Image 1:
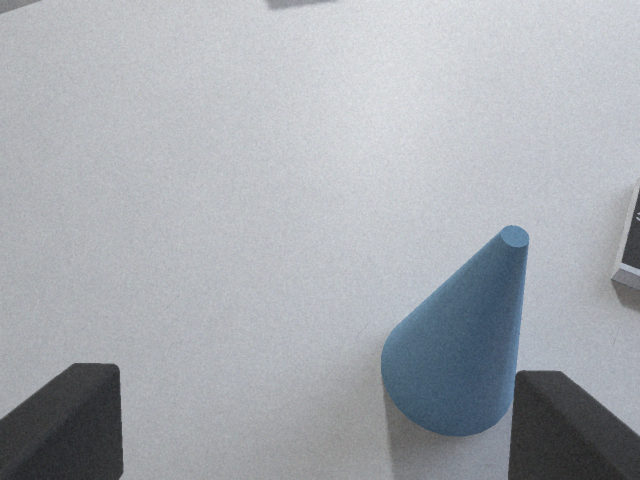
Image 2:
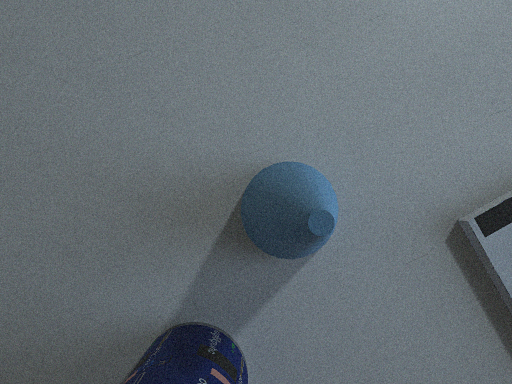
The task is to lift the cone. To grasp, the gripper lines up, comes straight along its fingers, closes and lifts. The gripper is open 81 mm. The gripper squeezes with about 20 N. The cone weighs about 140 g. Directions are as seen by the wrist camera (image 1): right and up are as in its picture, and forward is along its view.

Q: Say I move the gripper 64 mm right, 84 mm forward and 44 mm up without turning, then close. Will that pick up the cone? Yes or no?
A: Yes

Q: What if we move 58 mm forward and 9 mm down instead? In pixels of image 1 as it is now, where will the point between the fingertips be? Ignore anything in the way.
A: (317, 388)

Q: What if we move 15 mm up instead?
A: (316, 351)

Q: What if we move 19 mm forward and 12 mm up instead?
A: (317, 345)

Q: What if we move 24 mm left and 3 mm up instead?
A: (202, 406)
